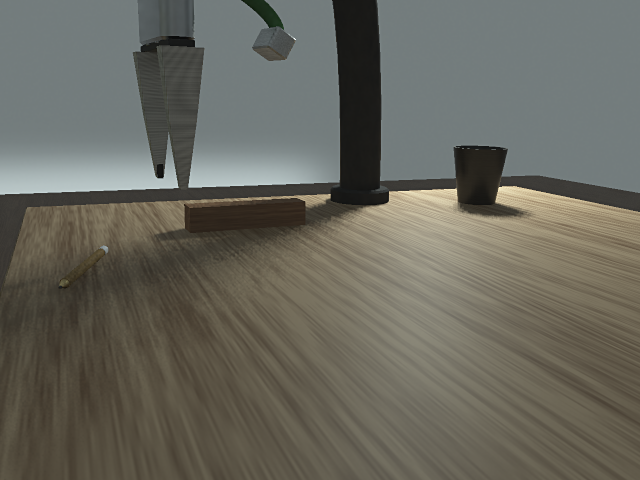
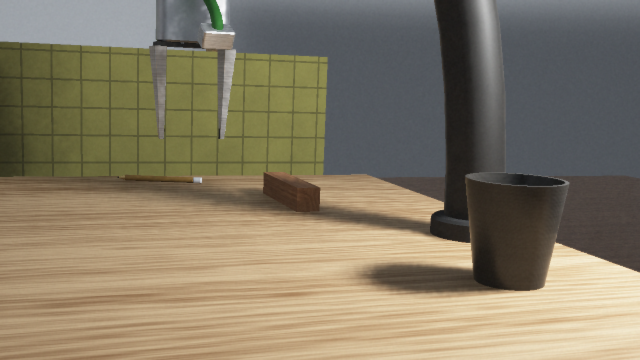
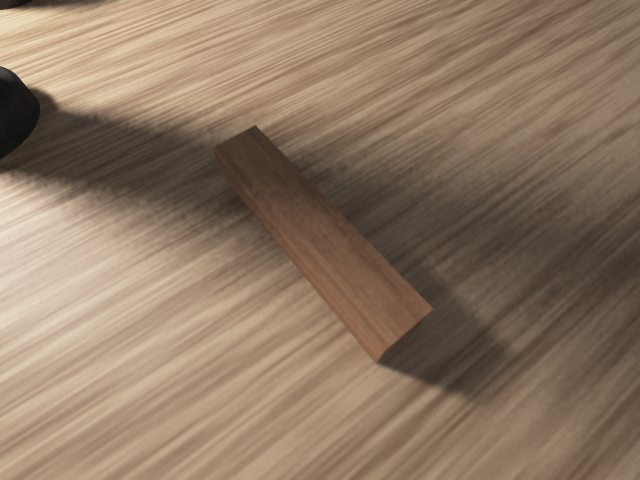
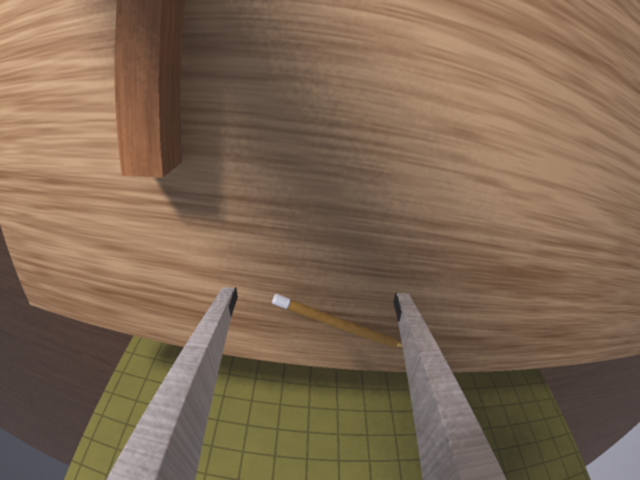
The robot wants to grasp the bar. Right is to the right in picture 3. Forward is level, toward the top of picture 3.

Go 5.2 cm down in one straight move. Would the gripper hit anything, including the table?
No.
